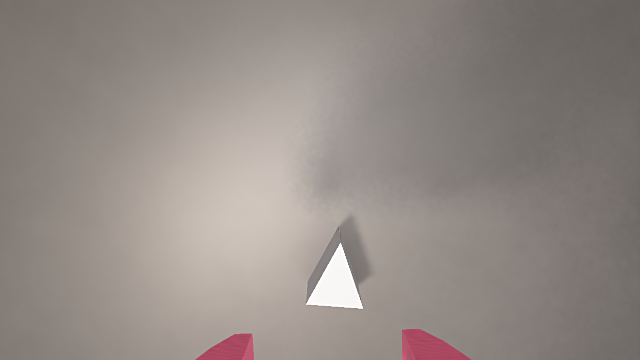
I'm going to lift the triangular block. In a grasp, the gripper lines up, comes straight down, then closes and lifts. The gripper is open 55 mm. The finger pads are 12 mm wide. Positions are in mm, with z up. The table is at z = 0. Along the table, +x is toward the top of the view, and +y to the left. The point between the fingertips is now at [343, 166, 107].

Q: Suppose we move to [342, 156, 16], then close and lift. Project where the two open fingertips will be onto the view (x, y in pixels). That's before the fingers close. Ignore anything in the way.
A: [295, 257] and [388, 255]

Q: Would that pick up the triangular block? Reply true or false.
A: true

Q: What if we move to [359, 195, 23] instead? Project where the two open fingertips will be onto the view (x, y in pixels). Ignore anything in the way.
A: [226, 233] and [322, 231]

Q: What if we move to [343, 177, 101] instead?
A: [225, 338] and [368, 334]

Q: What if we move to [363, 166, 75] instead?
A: [263, 262] and [388, 259]

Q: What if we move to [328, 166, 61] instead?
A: [269, 318] and [381, 315]

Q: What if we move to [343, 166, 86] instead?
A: [261, 317] and [392, 314]
